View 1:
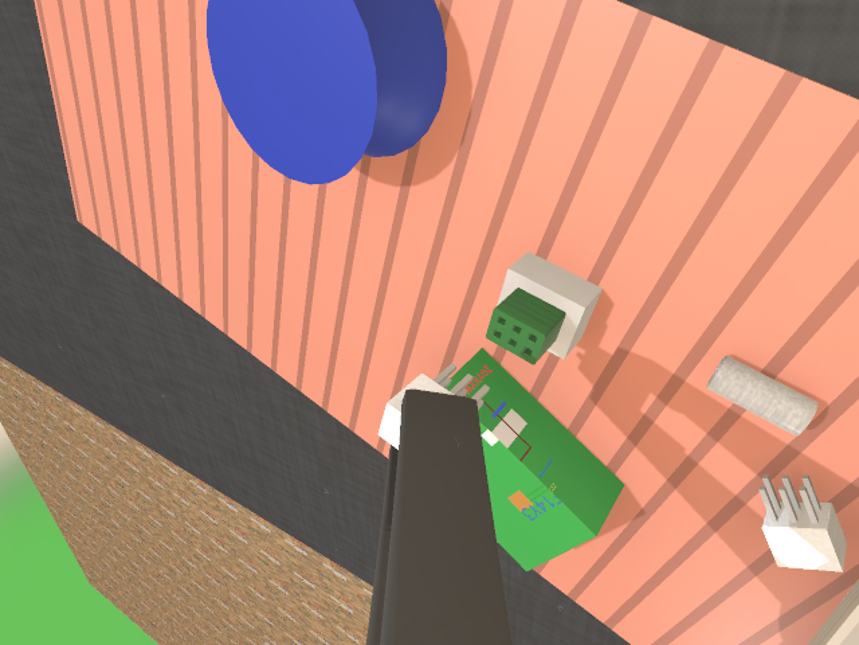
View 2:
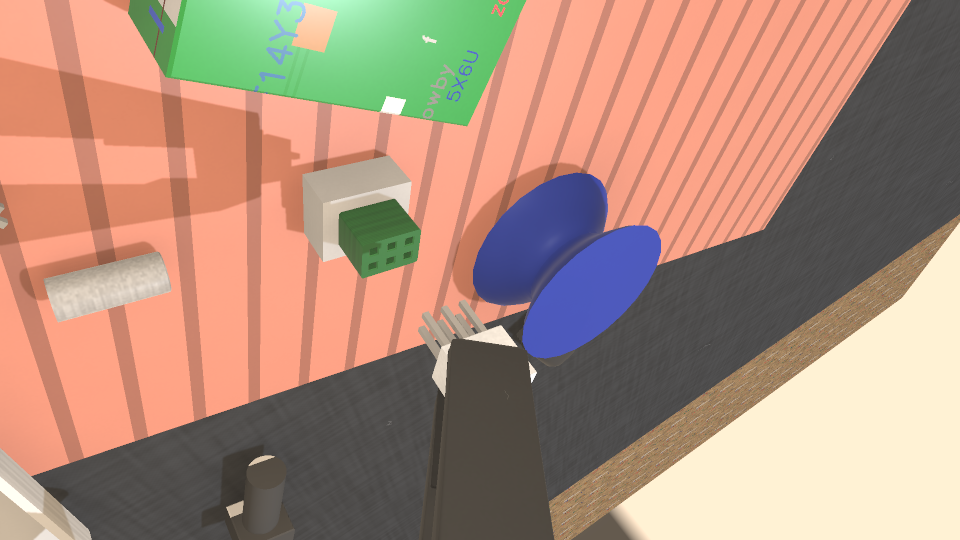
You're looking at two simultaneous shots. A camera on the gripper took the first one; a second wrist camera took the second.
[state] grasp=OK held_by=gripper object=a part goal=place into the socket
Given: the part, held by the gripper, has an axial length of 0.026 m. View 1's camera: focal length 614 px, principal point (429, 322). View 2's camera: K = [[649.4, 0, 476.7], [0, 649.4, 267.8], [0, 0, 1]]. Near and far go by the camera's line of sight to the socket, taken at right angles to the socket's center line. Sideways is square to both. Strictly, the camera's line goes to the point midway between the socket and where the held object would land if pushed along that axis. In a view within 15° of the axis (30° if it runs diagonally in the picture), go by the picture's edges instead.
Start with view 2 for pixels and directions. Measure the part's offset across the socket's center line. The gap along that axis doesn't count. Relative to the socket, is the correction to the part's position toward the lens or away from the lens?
Away from the lens

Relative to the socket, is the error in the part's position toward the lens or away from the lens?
Toward the lens

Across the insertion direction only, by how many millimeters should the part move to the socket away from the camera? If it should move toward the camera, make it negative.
+0.6 mm

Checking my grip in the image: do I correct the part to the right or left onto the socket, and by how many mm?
Left, 0.7 mm

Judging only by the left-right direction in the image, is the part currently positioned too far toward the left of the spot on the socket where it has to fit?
No

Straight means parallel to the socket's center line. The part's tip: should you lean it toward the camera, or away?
away

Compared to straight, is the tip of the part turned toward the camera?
Yes
